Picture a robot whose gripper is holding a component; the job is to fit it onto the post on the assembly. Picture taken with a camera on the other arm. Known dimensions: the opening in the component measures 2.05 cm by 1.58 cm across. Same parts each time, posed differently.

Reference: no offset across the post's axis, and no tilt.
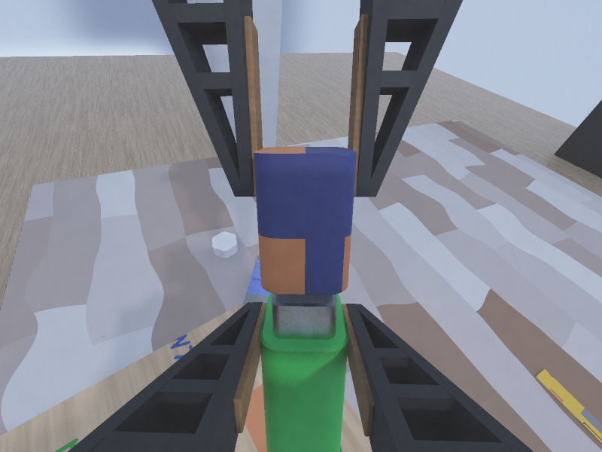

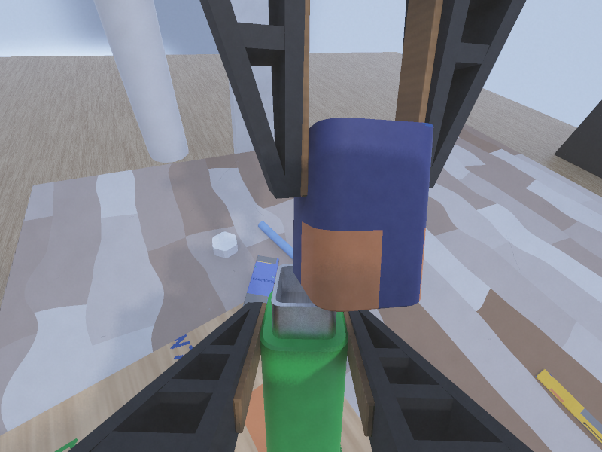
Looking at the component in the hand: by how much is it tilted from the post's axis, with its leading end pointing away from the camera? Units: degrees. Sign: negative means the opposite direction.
-11.5
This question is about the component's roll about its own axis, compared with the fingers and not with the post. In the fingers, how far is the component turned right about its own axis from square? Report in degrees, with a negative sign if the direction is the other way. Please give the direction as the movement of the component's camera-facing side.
-3.4
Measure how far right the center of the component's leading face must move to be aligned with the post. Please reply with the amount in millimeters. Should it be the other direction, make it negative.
-9
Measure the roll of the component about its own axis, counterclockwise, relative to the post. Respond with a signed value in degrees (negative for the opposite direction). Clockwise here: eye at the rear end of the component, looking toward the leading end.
13.1
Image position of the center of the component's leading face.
(347, 283)
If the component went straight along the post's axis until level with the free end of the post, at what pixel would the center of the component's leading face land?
(345, 314)

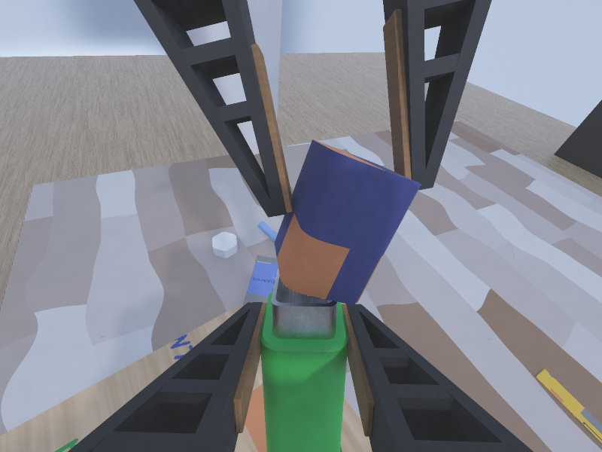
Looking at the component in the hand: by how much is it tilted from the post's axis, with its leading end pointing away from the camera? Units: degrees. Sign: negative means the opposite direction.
0.7
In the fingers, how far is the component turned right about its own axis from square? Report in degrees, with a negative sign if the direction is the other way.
10.8
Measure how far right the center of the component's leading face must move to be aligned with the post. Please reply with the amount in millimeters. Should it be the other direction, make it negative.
-2
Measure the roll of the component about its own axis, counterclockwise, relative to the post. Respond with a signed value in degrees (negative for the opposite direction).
11.2
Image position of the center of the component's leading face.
(312, 268)
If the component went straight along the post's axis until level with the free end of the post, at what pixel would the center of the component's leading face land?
(312, 282)

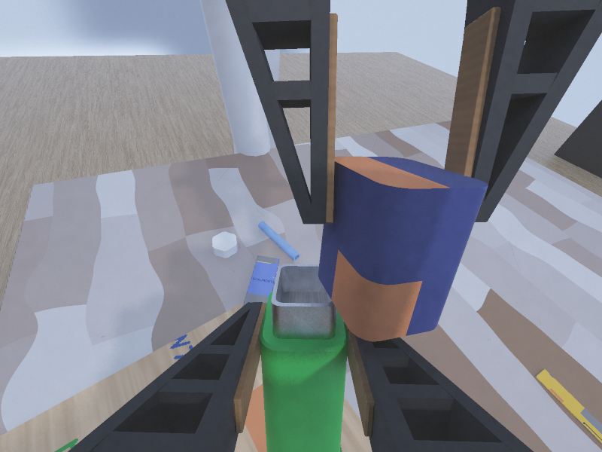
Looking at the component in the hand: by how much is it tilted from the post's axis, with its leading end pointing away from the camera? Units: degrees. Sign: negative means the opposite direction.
4.5
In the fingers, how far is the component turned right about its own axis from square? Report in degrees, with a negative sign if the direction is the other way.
17.2
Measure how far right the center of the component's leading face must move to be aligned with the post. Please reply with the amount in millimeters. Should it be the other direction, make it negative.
-15
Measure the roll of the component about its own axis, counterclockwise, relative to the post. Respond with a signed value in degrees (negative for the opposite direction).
17.4
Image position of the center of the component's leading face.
(371, 295)
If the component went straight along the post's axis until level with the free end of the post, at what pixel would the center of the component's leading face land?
(370, 301)

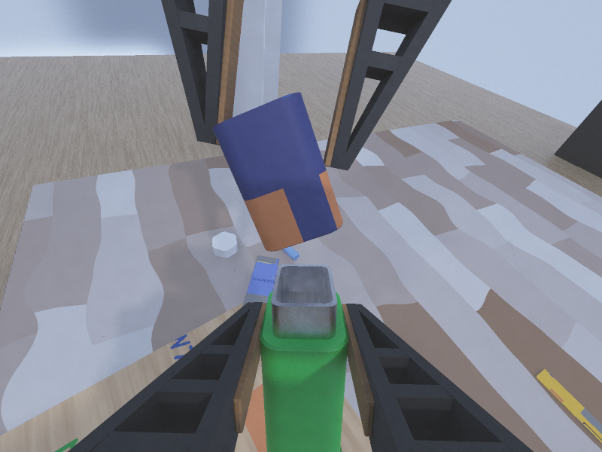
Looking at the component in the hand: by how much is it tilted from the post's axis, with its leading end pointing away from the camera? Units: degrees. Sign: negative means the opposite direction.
-1.1
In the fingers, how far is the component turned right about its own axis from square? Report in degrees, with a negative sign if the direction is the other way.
-0.4
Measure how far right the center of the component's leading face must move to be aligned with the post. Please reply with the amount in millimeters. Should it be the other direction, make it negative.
0
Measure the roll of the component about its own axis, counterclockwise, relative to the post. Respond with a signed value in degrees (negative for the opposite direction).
-0.6
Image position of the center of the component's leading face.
(304, 225)
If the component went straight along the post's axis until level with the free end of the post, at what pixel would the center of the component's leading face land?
(304, 271)

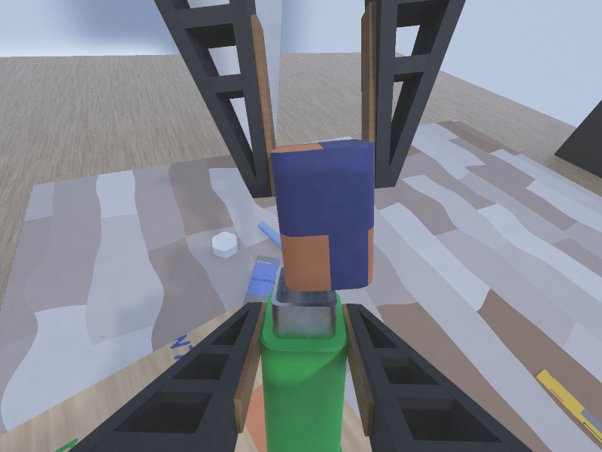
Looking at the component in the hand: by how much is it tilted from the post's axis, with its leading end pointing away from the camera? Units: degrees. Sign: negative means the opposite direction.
1.1
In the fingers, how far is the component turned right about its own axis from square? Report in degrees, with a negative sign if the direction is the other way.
0.0
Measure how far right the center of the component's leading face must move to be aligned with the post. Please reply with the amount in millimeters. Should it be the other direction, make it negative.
-5
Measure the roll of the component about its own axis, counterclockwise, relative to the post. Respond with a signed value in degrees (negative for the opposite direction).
0.3
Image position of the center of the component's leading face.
(326, 263)
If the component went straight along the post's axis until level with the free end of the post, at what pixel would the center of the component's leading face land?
(325, 282)

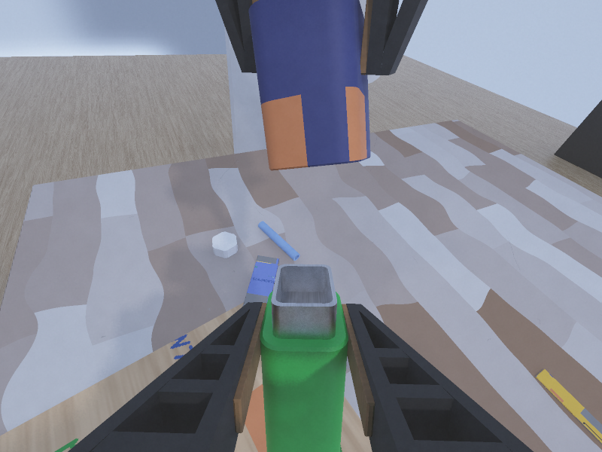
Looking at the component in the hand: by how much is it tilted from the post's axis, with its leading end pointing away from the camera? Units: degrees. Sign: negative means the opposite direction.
-4.4
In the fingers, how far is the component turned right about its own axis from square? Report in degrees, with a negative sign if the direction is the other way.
4.9
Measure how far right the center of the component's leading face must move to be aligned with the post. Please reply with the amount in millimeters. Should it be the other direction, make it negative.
-4
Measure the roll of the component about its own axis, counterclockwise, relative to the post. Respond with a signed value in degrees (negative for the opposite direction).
-18.7
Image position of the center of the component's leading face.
(323, 163)
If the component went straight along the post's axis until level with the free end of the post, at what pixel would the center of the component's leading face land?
(320, 276)

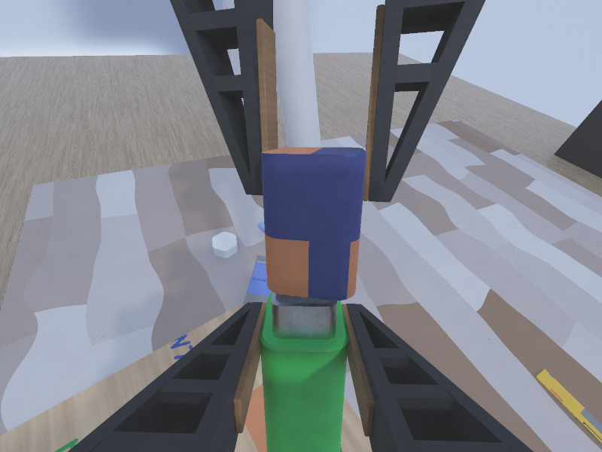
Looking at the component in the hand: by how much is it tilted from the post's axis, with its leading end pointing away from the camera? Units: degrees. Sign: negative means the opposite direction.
0.0
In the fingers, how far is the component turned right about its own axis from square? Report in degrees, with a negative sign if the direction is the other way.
3.7
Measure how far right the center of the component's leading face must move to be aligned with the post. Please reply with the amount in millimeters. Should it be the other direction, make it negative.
-2
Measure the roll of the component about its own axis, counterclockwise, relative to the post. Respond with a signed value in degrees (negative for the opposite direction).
-9.1
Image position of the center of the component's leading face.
(314, 270)
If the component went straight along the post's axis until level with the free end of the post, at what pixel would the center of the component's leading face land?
(314, 285)
